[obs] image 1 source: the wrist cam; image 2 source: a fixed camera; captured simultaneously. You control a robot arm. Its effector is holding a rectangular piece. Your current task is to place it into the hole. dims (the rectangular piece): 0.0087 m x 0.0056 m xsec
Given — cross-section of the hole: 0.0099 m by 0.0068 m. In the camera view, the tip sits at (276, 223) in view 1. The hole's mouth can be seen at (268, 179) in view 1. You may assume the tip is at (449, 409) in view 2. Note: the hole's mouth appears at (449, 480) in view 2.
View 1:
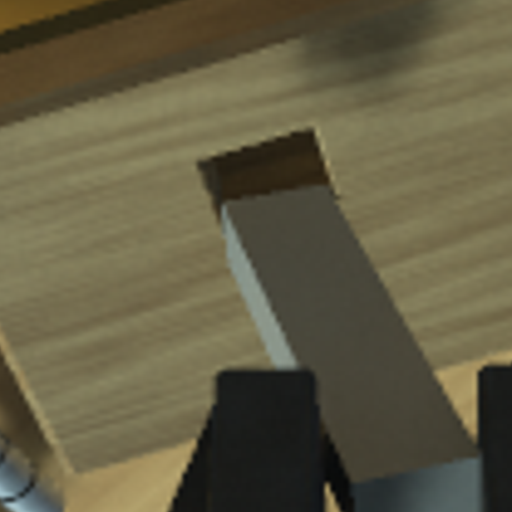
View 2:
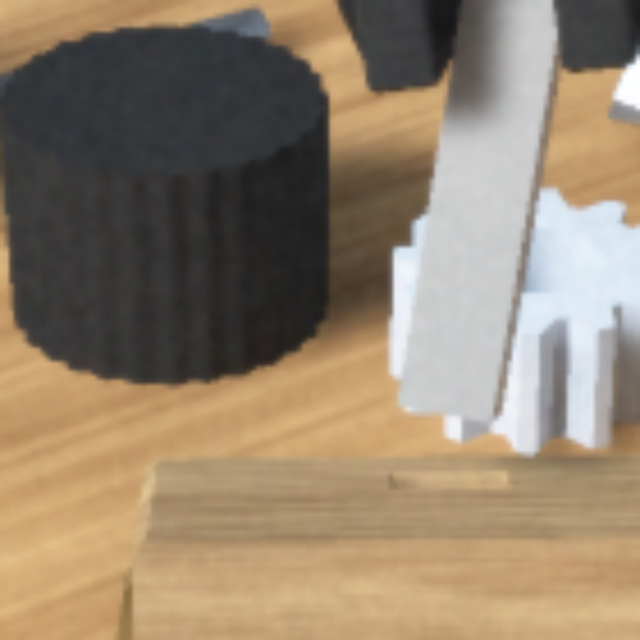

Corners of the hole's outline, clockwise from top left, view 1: (199, 162), (313, 128), (336, 196), (225, 229)
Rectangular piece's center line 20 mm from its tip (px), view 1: (341, 350)
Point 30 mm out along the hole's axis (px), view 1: (300, 386)
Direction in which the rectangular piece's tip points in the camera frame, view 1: [-0.31, -0.60, 0.74]
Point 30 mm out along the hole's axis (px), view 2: (449, 139)
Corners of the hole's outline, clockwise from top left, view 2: (393, 473), (501, 472), (505, 488), (395, 489)
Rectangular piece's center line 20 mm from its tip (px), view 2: (487, 184)
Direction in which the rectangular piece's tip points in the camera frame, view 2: [-0.16, 0.92, 0.35]
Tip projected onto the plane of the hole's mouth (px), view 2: (449, 481)
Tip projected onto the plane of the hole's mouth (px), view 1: (270, 184)
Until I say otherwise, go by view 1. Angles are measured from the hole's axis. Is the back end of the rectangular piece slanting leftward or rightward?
It slants rightward.
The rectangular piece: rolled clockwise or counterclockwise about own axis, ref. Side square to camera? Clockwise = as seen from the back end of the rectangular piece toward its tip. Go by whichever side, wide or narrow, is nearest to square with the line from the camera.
Clockwise
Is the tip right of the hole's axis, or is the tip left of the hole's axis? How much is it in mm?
Right, 0.1 mm
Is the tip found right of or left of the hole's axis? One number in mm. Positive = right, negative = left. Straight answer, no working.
0.1
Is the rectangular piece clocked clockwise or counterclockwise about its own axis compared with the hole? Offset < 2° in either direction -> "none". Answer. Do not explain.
Clockwise
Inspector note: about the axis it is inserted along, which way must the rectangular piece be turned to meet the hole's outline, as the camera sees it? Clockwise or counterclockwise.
counterclockwise
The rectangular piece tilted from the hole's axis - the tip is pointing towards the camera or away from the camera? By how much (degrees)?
Away, 1.3°
